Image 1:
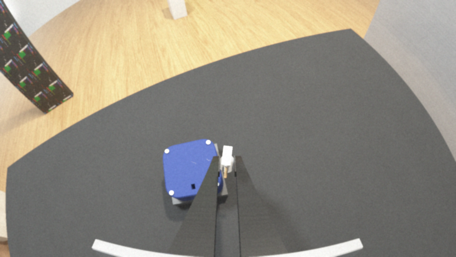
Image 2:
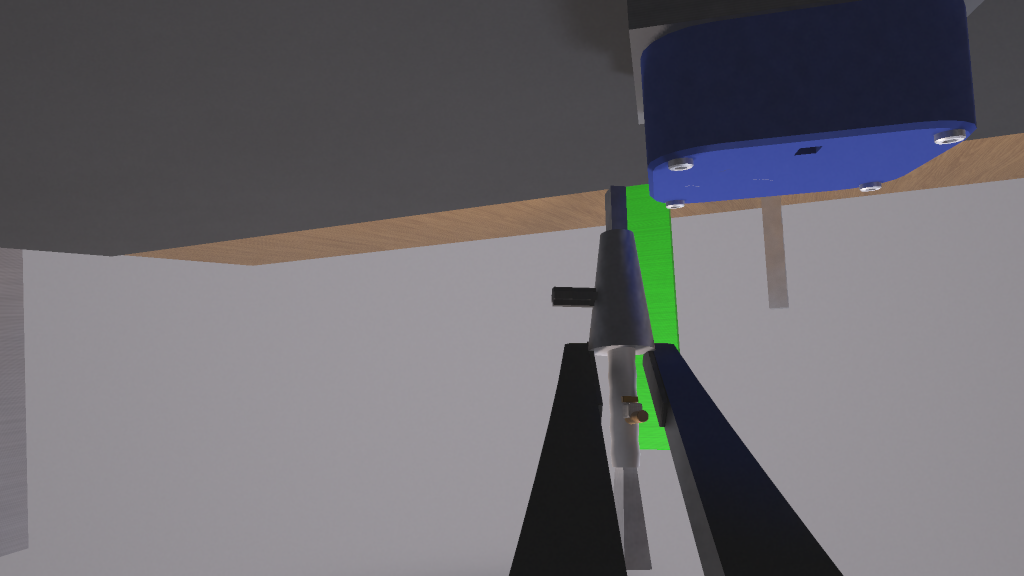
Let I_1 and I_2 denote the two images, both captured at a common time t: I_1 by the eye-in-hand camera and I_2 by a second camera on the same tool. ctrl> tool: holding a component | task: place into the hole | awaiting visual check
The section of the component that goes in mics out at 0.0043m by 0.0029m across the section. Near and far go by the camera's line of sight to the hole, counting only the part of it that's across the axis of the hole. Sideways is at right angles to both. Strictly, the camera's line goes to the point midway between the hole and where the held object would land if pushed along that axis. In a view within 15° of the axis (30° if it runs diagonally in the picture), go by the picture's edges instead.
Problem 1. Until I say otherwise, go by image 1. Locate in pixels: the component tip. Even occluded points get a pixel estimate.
(227, 168)
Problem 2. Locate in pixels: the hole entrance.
(193, 186)
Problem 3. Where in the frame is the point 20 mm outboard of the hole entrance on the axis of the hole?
(187, 181)
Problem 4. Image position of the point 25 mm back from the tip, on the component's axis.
(227, 164)
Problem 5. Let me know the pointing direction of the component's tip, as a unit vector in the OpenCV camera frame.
[0.00, 0.30, 0.95]
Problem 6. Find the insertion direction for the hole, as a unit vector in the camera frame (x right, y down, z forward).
[0.05, 0.47, 0.88]
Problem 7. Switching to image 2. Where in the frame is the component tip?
(615, 190)
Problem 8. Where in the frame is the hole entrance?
(808, 150)
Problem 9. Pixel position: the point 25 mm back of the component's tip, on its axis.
(620, 320)
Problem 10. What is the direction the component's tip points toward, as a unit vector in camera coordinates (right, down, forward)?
[0.00, -0.97, 0.24]
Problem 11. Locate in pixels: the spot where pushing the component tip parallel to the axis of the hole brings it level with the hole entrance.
(614, 181)
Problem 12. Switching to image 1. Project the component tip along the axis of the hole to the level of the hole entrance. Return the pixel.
(227, 168)
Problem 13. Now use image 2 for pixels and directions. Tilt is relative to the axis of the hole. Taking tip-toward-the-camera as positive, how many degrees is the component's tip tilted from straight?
-11 degrees
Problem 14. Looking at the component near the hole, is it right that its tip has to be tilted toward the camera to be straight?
Yes
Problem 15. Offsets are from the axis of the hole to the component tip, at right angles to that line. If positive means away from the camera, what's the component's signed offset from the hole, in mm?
+7.1 mm
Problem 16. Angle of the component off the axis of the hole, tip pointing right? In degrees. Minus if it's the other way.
0
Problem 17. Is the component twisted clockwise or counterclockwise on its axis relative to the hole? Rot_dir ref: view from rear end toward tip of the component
Clockwise
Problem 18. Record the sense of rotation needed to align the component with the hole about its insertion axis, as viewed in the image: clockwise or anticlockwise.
anticlockwise
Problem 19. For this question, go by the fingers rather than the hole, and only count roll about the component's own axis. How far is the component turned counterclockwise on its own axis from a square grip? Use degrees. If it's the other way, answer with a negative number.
-7
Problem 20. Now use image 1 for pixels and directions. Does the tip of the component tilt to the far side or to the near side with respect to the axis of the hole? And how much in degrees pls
Far side, 11°
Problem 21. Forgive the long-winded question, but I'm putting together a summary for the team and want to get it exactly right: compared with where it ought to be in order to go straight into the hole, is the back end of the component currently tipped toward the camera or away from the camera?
Toward
